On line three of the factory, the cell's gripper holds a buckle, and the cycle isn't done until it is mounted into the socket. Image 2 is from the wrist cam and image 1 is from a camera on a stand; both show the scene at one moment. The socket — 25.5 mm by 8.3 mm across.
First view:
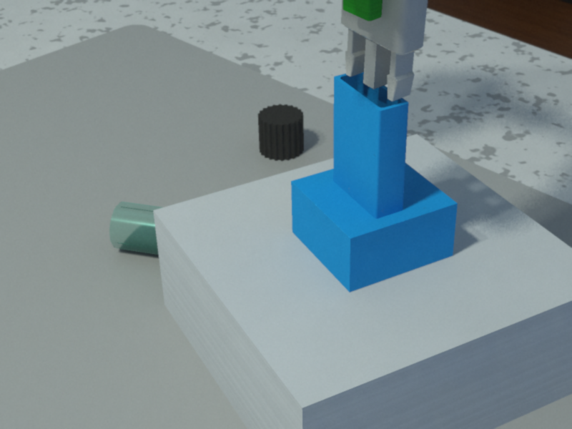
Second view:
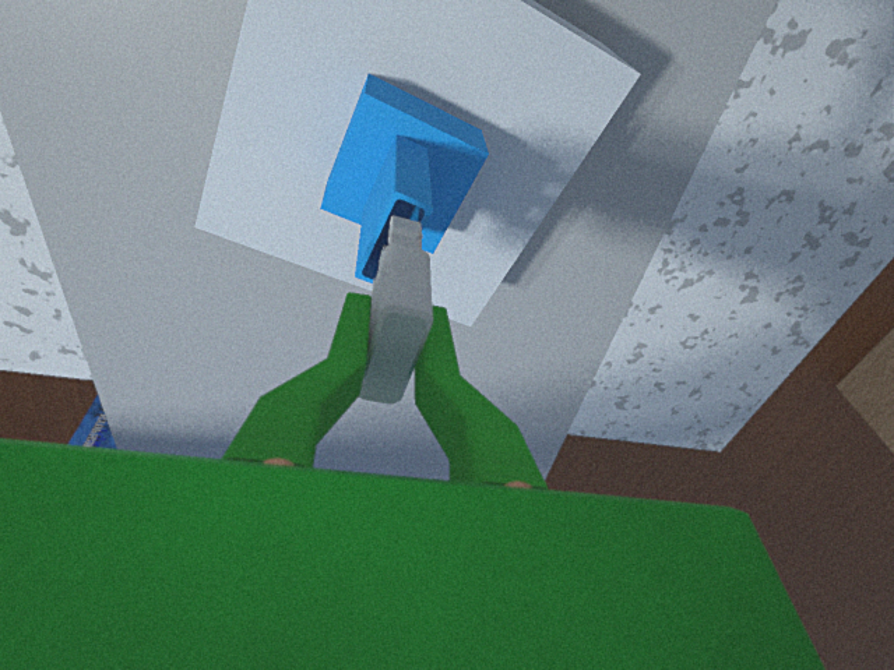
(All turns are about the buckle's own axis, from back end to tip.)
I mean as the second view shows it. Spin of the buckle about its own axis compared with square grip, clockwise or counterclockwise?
clockwise

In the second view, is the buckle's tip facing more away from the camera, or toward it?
away
